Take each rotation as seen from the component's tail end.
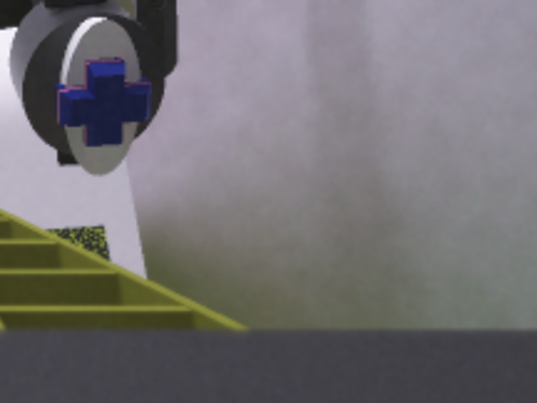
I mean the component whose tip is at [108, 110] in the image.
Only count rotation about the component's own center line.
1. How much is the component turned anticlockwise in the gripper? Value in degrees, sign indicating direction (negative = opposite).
5
